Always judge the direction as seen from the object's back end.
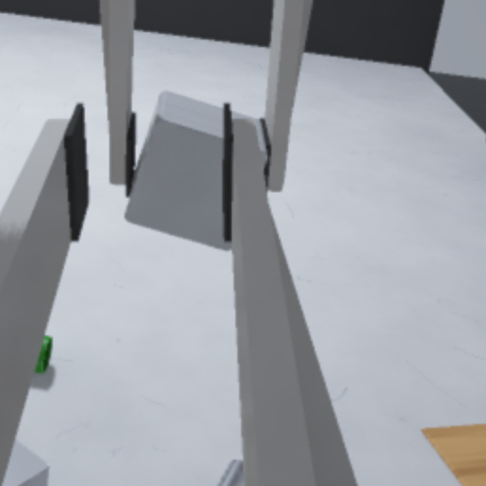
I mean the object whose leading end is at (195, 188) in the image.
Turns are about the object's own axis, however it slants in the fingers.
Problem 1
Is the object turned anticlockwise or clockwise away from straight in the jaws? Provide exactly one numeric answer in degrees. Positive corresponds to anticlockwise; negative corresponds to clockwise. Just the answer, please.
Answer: +15.1
